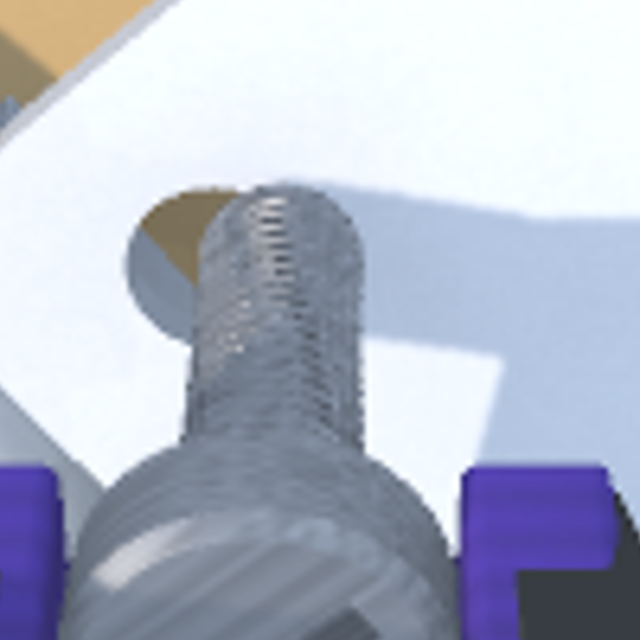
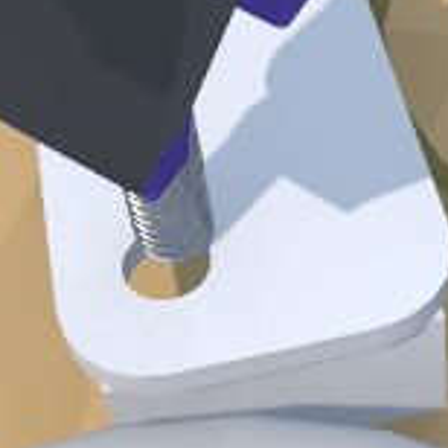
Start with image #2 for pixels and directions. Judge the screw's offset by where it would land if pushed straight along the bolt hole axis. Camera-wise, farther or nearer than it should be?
Farther

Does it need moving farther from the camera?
No.

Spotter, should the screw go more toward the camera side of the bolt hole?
Yes

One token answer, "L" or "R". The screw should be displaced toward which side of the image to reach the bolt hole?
L

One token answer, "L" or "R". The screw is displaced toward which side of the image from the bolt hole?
R

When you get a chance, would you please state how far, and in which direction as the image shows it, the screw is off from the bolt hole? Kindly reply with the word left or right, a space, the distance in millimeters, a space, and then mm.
right 2 mm
